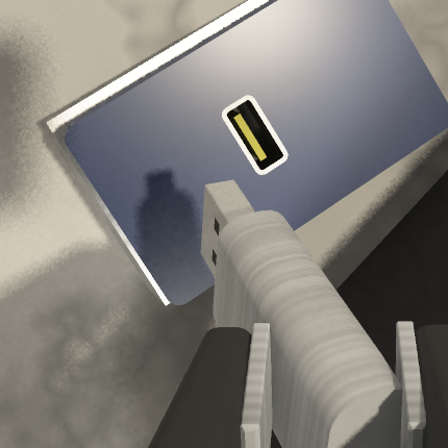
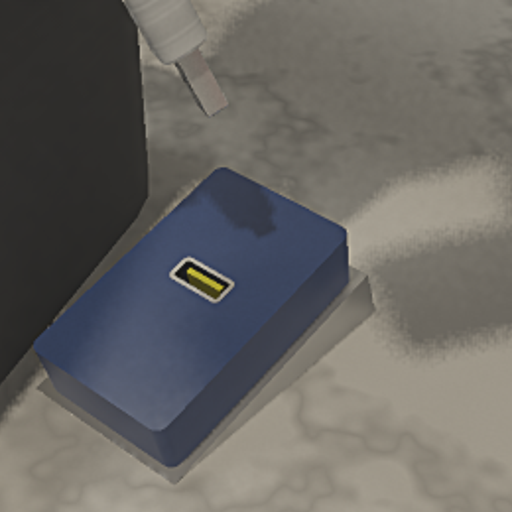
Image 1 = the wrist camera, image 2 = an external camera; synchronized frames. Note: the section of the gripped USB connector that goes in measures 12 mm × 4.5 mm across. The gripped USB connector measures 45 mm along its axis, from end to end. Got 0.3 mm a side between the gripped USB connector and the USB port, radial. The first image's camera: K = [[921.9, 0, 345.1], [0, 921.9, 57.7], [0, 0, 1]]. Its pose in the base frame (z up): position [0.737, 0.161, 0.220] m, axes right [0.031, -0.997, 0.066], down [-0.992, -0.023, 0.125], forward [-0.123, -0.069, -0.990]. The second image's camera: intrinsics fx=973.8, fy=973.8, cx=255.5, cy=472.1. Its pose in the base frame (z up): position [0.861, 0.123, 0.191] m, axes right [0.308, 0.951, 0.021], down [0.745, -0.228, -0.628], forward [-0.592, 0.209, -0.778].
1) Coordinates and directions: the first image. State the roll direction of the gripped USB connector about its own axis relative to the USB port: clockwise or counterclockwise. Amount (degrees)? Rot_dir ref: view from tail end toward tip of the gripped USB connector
29 degrees clockwise

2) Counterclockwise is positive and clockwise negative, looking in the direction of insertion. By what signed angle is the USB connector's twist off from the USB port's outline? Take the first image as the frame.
-29°

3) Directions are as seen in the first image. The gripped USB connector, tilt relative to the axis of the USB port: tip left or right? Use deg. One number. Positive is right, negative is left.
-14

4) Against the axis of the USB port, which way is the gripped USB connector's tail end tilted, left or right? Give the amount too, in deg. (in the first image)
14 degrees right

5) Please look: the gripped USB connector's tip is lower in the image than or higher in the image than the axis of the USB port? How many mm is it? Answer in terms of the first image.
8 mm lower

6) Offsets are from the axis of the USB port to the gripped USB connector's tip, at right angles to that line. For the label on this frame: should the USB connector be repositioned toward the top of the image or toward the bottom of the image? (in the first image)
Top

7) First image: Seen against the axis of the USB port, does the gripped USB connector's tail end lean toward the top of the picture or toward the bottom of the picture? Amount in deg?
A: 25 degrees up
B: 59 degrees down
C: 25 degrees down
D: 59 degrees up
C

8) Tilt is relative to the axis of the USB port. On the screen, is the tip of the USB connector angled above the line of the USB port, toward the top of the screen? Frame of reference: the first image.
Yes

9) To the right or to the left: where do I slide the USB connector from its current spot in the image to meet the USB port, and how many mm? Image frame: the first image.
To the right, 11 mm

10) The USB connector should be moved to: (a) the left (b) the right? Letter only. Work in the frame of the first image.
b
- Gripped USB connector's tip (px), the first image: [217, 216]
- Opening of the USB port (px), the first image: [255, 135]
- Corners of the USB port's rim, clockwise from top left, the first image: [225, 113], [249, 98], [284, 156], [261, 171]
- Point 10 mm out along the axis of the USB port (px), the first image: [264, 140]
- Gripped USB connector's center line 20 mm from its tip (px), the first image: [271, 305]
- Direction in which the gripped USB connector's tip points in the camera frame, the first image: [-0.45, -0.43, 0.78]
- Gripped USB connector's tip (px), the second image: [212, 104]
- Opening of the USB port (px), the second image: [201, 279]
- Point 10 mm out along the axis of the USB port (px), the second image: [193, 247]
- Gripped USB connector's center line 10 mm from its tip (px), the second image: [186, 56]
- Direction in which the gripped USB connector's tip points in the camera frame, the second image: [0.46, 0.68, 0.57]
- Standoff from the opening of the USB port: 36 mm
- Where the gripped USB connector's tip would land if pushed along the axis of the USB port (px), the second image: [238, 237]
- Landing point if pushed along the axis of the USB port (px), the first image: [194, 180]
